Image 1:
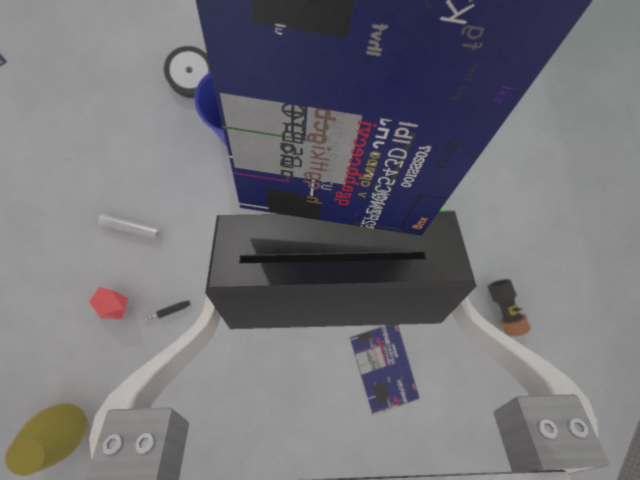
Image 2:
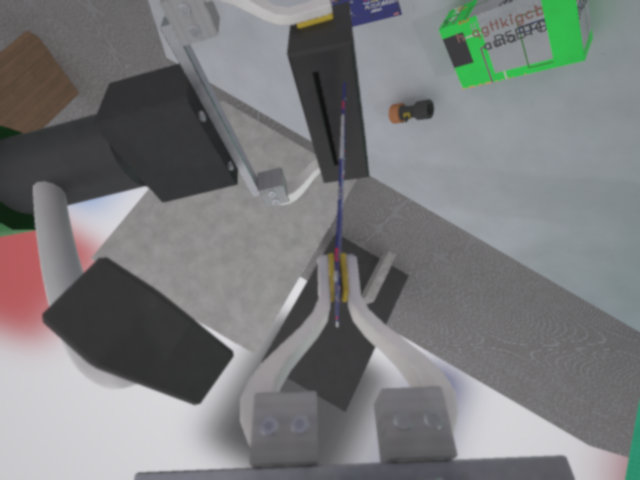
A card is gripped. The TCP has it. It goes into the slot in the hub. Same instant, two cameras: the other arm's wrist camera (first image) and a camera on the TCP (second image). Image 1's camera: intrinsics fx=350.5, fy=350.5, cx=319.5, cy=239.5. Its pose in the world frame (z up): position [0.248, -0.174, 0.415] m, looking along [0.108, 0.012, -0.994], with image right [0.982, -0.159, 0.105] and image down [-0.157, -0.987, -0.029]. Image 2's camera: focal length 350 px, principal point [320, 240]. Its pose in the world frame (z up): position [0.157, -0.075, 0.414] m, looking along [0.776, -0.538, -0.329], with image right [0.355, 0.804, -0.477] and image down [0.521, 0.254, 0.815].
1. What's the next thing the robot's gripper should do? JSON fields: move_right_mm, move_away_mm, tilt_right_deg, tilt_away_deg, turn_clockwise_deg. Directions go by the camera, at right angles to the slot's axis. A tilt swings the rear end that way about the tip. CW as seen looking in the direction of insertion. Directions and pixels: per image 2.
{"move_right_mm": -7.9, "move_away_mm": 1.6, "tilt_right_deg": 3, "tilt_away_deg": -5, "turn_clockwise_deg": -9}

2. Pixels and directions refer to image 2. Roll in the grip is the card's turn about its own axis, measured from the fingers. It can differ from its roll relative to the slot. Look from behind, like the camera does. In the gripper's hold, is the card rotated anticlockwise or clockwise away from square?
It's rotated anticlockwise by 3.2 degrees.
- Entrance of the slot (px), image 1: [333, 257]
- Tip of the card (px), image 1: [331, 221]
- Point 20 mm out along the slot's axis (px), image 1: [336, 219]
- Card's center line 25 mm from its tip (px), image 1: [343, 166]
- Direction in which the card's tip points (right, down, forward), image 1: [-0.09, 0.46, 0.88]
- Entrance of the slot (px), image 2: [327, 125]
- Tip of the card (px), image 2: [343, 131]
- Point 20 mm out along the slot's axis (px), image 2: [327, 153]
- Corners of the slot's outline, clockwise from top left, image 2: [312, 72], [318, 71], [338, 165], [334, 166]
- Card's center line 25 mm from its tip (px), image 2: [342, 173]
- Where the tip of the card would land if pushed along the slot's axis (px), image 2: [343, 121]
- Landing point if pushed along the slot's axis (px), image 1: [330, 234]
